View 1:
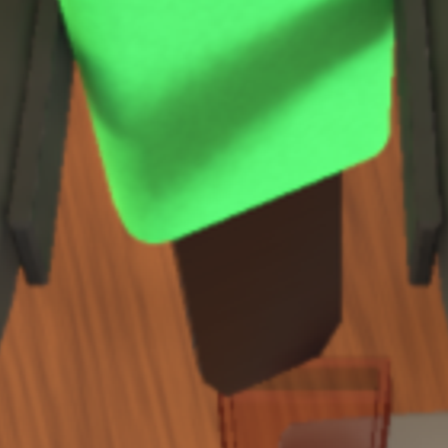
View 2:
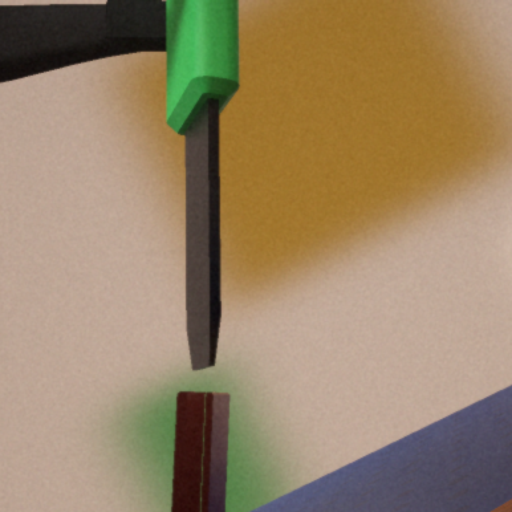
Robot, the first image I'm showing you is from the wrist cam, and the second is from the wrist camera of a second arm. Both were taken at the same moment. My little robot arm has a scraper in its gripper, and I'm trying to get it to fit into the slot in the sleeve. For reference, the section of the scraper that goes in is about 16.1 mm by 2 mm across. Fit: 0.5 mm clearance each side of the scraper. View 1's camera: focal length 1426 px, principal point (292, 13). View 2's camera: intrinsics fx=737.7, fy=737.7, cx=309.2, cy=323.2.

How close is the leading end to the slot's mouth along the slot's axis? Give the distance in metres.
0.0040 m
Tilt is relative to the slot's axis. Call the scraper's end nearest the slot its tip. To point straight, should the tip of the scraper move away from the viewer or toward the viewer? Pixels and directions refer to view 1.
toward
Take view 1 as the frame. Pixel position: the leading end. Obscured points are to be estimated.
(272, 373)
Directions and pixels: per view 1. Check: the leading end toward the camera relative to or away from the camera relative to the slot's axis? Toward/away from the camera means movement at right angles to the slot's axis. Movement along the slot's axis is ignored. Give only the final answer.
Toward
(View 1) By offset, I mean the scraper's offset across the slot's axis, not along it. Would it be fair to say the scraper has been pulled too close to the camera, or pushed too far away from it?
pulled
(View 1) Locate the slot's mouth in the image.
(304, 378)
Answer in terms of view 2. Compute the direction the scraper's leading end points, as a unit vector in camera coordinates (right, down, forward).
[0.03, 0.99, -0.12]
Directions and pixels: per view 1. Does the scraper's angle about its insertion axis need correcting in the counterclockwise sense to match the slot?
No.
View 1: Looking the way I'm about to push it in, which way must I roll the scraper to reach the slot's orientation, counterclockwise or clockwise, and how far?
Clockwise, 24°.
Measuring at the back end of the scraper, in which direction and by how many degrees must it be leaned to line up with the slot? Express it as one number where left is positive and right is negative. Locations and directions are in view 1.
-2°
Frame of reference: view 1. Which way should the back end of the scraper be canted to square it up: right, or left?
It should be canted right.
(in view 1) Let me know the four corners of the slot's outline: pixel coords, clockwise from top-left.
(230, 367), (378, 367), (379, 390), (229, 390)
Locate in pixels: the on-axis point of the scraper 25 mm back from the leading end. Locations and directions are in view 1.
(262, 274)
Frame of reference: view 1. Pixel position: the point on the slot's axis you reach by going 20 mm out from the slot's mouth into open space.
(306, 294)
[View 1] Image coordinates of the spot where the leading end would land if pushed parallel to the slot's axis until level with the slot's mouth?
(272, 388)
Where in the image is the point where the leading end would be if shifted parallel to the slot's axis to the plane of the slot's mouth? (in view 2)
(202, 391)
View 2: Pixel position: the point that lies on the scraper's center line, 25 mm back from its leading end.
(202, 226)
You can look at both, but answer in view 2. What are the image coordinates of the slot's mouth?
(205, 391)
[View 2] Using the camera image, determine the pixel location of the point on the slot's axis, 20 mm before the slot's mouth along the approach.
(211, 273)
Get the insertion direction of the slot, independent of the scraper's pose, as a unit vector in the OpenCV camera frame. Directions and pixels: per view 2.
[-0.03, 0.99, -0.10]
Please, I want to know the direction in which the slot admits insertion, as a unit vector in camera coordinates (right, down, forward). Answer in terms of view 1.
[0.00, 0.63, 0.77]
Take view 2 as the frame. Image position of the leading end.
(203, 368)
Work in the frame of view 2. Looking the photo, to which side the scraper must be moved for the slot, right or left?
Right
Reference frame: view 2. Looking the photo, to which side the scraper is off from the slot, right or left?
Left
